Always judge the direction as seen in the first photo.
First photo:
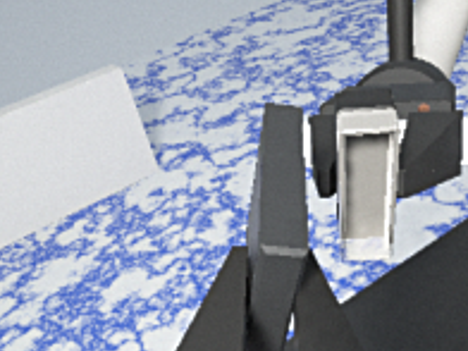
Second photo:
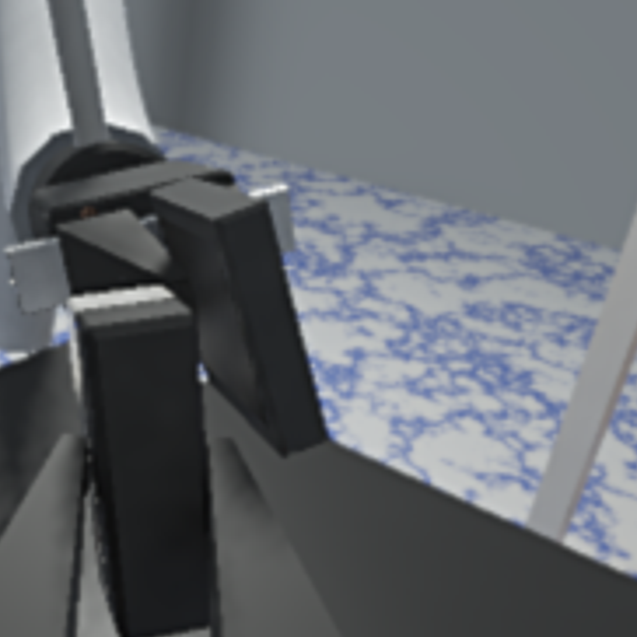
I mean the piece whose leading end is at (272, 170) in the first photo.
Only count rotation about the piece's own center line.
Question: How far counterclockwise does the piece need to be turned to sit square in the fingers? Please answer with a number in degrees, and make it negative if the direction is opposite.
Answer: 7
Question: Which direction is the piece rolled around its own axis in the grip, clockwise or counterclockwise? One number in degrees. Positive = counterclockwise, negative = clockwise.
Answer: -7
